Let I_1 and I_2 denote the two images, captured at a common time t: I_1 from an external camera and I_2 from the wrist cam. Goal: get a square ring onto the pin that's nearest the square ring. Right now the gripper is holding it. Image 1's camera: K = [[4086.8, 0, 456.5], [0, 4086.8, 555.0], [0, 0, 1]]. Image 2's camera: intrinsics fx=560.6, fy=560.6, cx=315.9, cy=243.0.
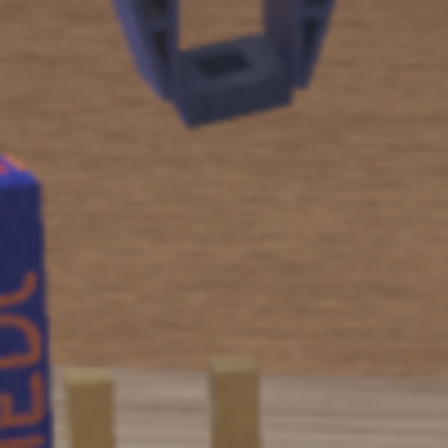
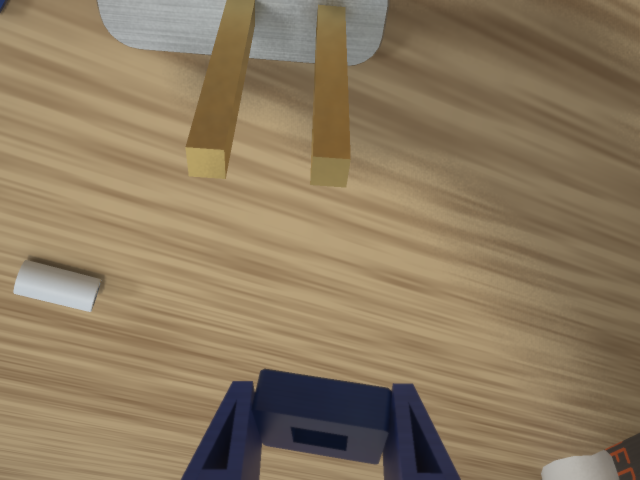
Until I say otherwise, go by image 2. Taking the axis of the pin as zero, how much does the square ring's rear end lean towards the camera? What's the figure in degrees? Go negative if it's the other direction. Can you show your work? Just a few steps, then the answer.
If it were straight, the square ring would be seen about 63° from end-on
It's seen about 72° from end-on
Its rear end leans 72 - 63 = 9° further from the camera, so its leading end points nearer to the camera
Answer: -9
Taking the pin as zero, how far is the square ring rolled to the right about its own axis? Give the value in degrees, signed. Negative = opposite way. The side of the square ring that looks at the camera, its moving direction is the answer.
-5
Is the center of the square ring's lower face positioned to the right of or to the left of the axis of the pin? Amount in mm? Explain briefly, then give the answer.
Leading end at [325, 399], pin at [329, 172]
Gap along the axis ≈ 45.4 mm
Pushed straight on, it lands at [327, 185]
Its miss has a component of 2.6 px to the left
Scale that way ≈ 5.14 px/mm
Offset = 2.6 / 5.14 = 0.5 mm
Answer: left, 0.5 mm
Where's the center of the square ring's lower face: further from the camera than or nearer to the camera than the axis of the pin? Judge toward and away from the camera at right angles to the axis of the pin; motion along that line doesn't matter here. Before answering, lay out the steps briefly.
Image 2: leading end at [325, 399], pin at [329, 172]
Image 1: leading end at [227, 96], pin at [233, 363]
Let g be the gap along the axis, d the offset away from image 2's camera, and s the offset to the right in image 2
s ≈ -0.5 mm
In image 2 it looks 32.0 mm out along the axis: 0.65 g + 0.76 d = 32.0
In image 1 it looks 41.8 mm out along the axis: 0.95 g - 0.32 d + 0.08 s = 41.8
Solving: g = 45.2 mm, d = 3.4 mm
Answer: further
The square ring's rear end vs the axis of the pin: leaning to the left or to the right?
left
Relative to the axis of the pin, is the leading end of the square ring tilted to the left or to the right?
right
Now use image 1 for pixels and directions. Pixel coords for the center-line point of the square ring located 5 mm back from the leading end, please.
[223, 67]
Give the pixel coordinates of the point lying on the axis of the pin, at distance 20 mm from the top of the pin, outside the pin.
[230, 245]
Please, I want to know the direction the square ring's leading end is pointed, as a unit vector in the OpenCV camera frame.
[0.11, 0.84, 0.53]
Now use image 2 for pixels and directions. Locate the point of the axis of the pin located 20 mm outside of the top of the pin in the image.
[329, 250]
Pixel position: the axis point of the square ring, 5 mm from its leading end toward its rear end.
[320, 434]
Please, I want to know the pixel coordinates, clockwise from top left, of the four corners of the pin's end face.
[312, 156], [350, 159], [346, 187], [310, 185]
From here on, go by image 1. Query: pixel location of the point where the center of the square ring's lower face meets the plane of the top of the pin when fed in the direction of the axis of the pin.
[235, 370]
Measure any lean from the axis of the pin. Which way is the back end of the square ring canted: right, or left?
It's canted left.
